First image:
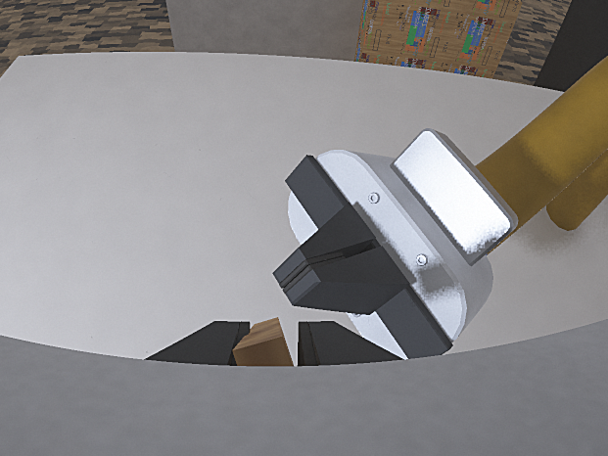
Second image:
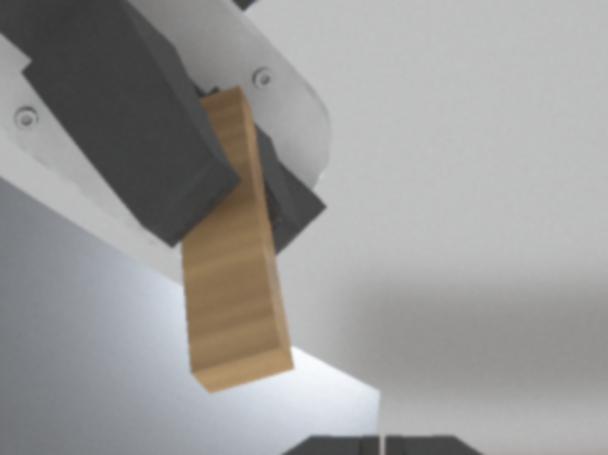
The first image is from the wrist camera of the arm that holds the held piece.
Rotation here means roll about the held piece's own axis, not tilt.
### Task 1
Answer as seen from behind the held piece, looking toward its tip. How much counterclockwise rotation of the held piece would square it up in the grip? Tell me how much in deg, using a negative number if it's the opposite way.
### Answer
-17

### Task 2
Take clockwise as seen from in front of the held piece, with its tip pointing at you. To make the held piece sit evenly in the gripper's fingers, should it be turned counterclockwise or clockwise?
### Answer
Counterclockwise

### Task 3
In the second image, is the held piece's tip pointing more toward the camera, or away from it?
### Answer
Toward
